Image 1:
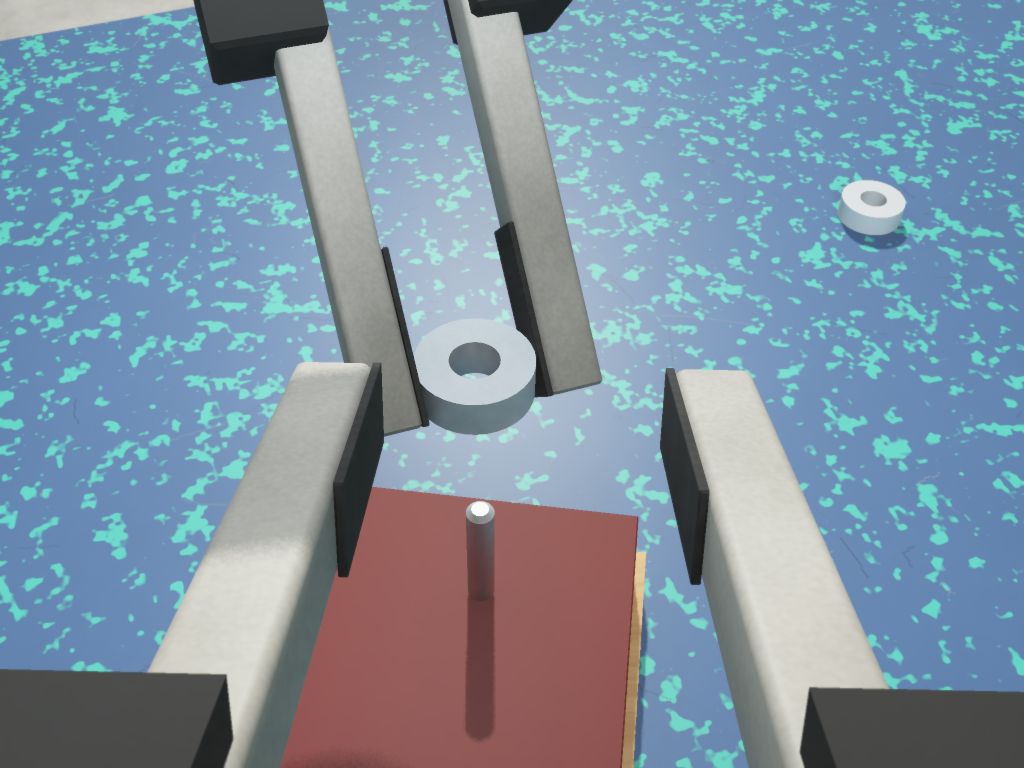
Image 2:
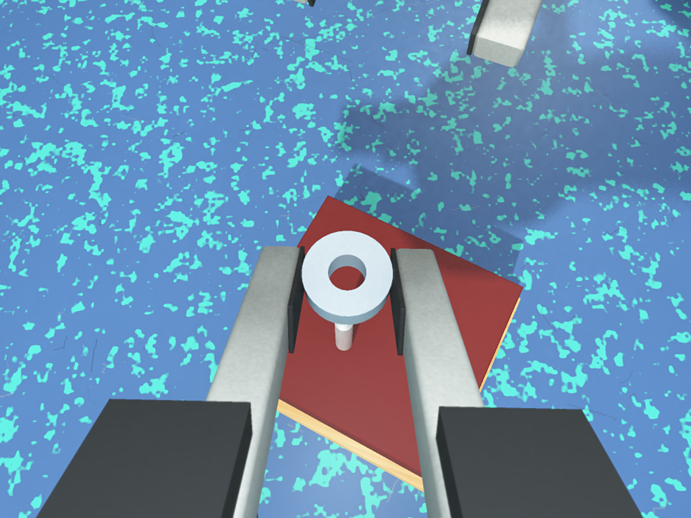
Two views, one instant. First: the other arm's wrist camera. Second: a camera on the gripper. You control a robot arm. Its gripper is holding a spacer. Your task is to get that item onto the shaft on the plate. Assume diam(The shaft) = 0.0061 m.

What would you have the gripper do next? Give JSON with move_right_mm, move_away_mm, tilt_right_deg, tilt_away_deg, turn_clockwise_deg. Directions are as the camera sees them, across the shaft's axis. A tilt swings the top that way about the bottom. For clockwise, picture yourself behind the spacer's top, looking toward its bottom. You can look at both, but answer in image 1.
{"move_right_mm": 0.7, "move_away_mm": 0.3, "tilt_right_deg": 0, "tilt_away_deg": 0, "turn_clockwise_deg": 0}

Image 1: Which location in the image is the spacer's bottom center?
(475, 391)

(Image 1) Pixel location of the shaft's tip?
(480, 509)

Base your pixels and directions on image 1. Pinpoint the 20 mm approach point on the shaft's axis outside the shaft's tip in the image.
(479, 447)

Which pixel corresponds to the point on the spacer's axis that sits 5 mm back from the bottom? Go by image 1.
(474, 372)

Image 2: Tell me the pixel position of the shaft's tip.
(344, 320)

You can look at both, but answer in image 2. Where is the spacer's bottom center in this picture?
(347, 283)

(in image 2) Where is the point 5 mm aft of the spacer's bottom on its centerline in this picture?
(347, 276)

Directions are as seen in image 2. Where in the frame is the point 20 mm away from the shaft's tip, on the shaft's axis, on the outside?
(344, 301)

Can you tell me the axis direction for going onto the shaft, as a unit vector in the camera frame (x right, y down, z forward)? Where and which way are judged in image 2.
[0.00, 0.37, 0.93]

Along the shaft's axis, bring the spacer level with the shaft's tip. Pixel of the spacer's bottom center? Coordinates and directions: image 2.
(346, 320)

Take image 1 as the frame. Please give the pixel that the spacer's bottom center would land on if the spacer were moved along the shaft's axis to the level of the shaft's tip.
(476, 510)
